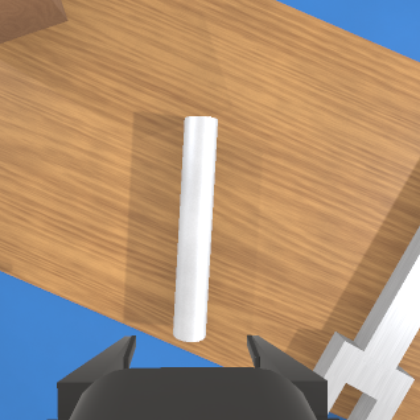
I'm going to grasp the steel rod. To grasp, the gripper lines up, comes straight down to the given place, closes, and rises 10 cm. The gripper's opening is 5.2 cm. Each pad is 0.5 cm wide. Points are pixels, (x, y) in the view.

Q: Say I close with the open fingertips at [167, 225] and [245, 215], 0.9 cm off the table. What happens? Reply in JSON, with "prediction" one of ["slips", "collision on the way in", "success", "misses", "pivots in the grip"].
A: {"prediction": "success"}
